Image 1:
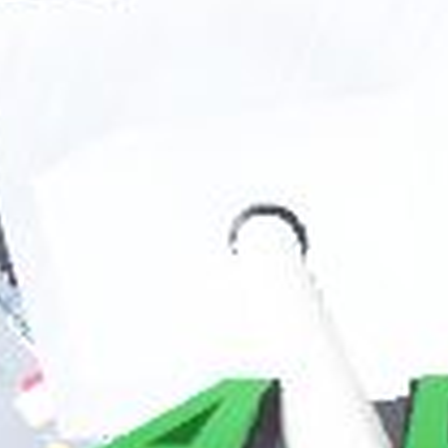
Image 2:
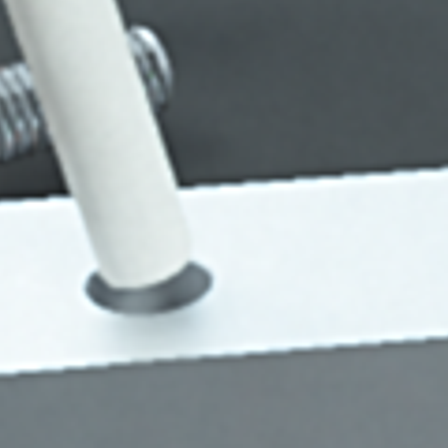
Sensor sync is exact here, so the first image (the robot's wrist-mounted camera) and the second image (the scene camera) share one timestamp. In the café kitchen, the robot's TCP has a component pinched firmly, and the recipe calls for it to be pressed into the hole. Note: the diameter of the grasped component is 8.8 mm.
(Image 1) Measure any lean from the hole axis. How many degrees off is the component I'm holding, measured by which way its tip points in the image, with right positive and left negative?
-14°

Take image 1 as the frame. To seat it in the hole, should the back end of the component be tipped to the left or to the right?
left
